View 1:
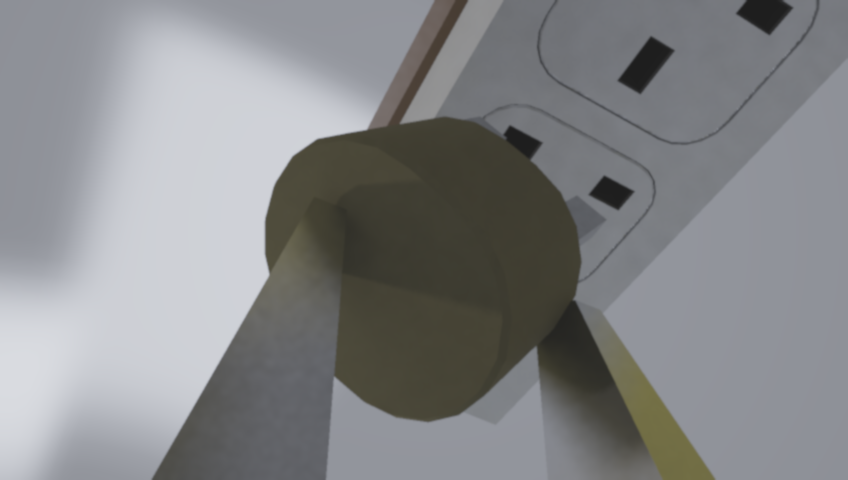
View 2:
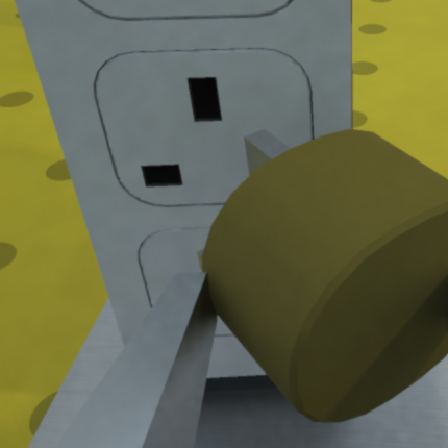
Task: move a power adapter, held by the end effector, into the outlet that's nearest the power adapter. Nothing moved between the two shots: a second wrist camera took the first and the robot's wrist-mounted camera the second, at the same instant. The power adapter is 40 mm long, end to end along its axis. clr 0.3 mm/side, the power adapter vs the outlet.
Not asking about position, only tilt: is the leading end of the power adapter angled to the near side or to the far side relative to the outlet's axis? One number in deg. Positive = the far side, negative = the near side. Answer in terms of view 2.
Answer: 9.1
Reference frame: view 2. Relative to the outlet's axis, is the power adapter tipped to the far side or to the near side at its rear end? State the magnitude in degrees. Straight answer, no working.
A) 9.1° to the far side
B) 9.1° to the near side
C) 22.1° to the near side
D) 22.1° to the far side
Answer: B
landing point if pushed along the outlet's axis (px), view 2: [263, 142]
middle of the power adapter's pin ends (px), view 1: [506, 215]
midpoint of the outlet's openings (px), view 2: [210, 133]
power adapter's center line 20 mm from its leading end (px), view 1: [450, 243]
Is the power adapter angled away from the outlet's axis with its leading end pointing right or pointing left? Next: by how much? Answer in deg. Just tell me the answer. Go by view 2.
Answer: 33.3° left
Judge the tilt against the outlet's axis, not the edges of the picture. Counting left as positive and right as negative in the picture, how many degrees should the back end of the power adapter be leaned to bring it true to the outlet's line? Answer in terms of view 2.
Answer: 33.3°
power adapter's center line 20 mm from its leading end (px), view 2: [324, 242]
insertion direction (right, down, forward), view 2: [-0.07, -0.58, 0.81]
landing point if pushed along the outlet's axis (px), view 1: [502, 174]
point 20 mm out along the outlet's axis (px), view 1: [549, 264]
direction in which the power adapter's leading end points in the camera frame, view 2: [-0.62, -0.46, 0.64]
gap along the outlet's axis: 15.0 mm
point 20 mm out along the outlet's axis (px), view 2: [196, 193]
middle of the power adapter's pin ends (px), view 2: [259, 186]
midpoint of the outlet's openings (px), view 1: [539, 204]
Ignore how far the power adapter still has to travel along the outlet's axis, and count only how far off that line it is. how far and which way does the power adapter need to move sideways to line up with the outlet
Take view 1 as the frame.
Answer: 6.3 mm right
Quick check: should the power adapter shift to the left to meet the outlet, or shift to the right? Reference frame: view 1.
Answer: It should shift to the right.
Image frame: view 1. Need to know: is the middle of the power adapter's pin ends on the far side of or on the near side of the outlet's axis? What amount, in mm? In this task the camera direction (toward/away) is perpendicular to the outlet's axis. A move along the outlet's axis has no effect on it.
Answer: 8.4 mm to the near side
